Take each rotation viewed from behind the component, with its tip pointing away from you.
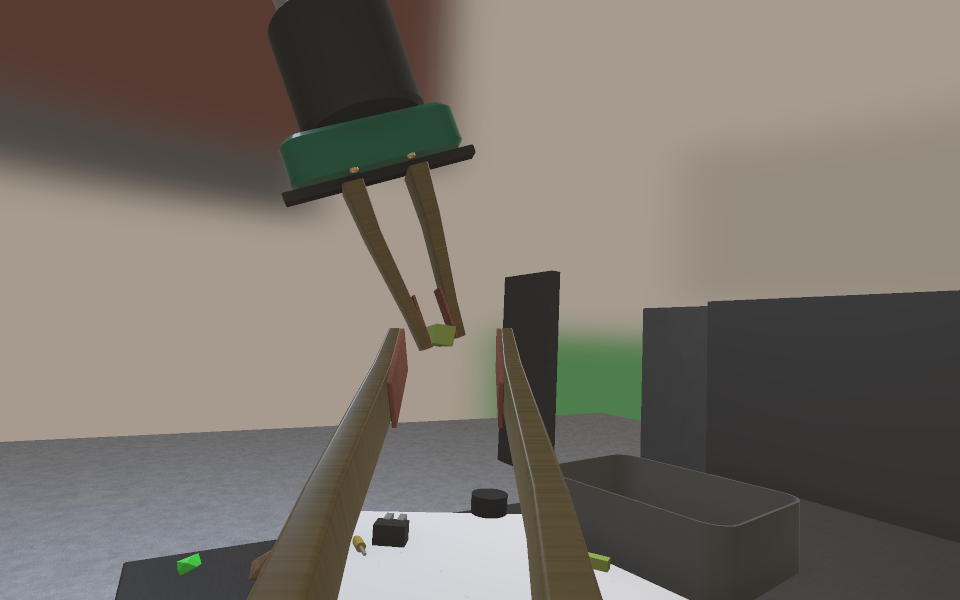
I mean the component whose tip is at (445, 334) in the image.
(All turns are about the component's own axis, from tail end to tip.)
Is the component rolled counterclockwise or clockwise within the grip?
Counterclockwise
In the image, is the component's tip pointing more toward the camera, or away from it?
Toward
